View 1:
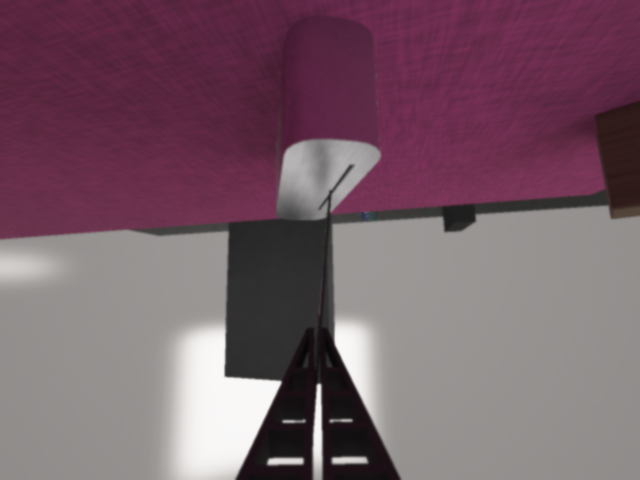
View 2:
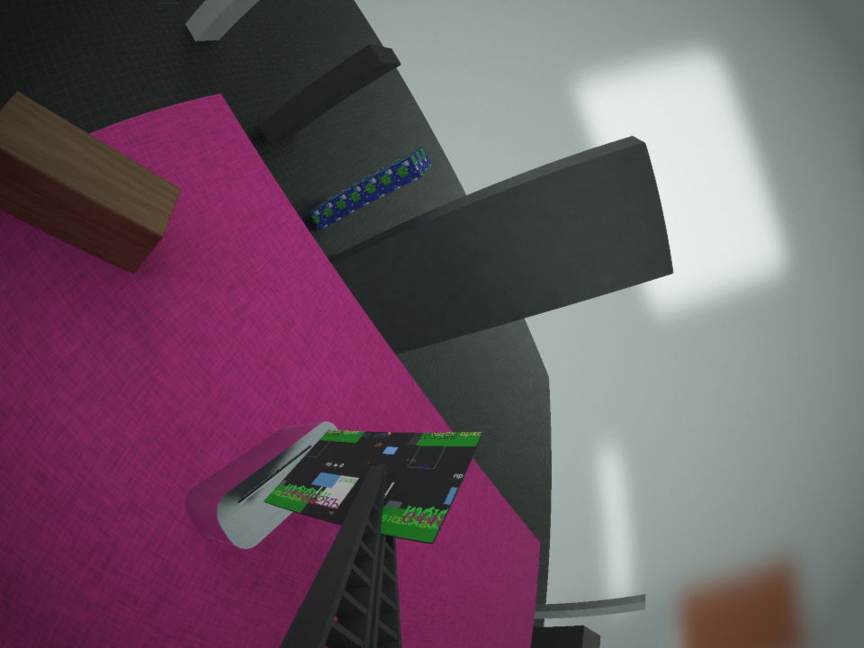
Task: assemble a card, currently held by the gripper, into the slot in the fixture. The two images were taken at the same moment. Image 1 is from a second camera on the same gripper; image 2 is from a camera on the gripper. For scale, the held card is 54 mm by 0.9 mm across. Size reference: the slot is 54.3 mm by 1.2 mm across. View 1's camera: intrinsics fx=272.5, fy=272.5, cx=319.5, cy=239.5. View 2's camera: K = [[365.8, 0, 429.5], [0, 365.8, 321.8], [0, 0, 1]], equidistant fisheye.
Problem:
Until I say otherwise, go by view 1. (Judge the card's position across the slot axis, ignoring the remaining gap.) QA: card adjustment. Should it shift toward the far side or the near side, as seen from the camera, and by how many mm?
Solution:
Near side, 8.2 mm

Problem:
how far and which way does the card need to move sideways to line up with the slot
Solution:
2.1 mm right

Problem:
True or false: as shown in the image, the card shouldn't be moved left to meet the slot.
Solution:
True

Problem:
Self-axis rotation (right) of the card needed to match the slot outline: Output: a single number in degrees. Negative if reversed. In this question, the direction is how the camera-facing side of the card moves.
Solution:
10

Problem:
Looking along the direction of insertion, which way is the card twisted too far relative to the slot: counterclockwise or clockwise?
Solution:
counterclockwise

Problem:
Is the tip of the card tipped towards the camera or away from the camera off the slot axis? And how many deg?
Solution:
Away, 5°

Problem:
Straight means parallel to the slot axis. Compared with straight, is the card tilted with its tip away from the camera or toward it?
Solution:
It's tilted with its tip away from the camera.
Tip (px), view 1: (327, 215)
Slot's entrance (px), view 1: (332, 192)
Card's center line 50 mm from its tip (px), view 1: (318, 336)
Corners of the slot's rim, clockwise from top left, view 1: (349, 166), (353, 166), (321, 209), (318, 209)
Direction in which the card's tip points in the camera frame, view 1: [0.08, -0.97, 0.23]
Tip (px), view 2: (298, 463)
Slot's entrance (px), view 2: (277, 472)
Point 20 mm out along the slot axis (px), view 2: (304, 472)
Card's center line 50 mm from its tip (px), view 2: (379, 475)
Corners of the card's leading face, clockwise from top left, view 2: (326, 431), (327, 432), (266, 500), (265, 498)
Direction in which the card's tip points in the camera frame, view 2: [-0.87, 0.15, 0.47]
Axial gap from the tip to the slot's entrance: 7.3 mm
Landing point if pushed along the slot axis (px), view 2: (288, 464)
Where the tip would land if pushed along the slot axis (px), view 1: (327, 198)

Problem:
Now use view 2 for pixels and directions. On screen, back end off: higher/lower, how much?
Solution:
Lower, 7°
